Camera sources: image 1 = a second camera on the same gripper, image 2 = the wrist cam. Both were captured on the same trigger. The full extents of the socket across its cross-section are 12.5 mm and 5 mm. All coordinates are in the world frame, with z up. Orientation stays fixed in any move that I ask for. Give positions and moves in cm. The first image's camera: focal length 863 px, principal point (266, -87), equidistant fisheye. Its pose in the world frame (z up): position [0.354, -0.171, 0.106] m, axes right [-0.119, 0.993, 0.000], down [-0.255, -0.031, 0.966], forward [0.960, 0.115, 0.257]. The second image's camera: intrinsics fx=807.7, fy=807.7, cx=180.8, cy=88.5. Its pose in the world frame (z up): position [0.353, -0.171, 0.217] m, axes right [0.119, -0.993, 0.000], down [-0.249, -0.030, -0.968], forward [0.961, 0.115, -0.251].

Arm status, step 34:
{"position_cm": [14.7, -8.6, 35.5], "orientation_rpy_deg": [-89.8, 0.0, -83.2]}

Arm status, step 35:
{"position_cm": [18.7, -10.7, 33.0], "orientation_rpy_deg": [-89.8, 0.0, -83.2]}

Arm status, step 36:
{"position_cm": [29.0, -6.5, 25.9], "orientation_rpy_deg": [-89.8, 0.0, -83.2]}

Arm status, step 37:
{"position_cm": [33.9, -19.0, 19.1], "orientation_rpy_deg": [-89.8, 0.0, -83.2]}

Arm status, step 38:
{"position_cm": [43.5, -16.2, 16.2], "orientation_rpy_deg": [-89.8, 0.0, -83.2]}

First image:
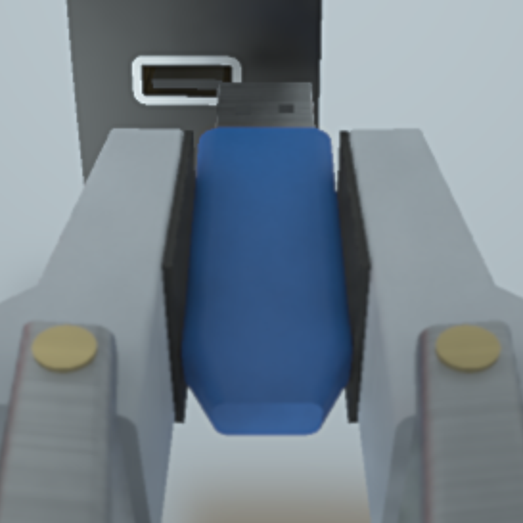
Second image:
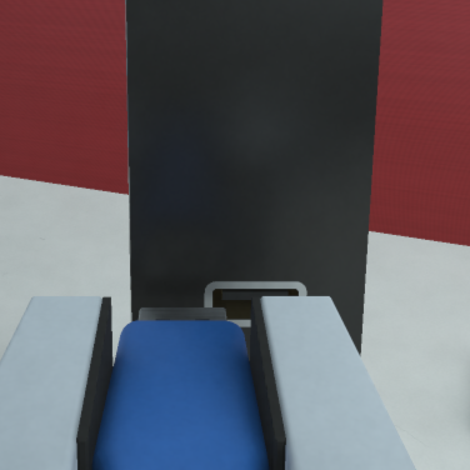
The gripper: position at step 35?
[18.7, -10.7, 33.0]
